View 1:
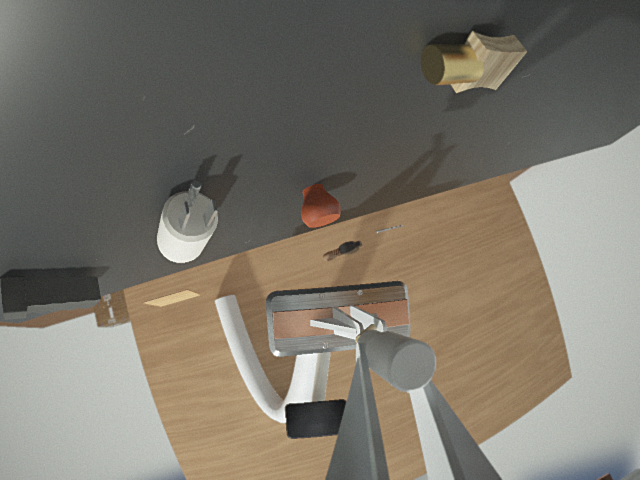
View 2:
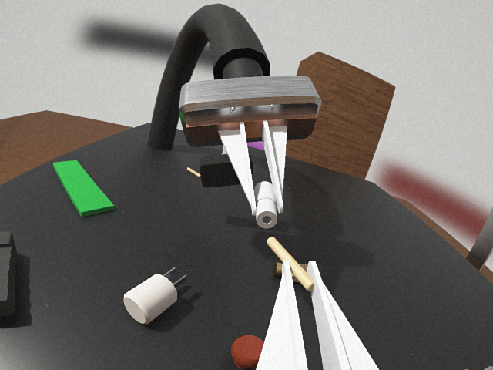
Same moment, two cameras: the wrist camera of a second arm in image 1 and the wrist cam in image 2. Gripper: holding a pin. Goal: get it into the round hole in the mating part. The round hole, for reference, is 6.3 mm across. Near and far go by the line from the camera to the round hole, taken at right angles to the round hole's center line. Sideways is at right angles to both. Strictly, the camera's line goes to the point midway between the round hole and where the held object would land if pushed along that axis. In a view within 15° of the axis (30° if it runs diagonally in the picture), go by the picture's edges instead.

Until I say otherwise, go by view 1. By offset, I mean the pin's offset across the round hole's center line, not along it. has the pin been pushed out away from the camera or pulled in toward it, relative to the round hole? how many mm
pushed out away from the camera, 1.4 mm
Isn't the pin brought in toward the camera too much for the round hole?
No
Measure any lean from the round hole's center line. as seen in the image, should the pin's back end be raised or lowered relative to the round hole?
it should be lowered.
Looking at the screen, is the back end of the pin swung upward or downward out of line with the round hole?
upward
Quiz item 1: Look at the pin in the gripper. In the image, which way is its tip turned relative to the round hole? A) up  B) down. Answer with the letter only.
B
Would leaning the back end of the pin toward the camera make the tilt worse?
No
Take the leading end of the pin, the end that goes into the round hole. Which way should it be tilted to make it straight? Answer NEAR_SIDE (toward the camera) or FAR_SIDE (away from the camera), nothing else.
FAR_SIDE
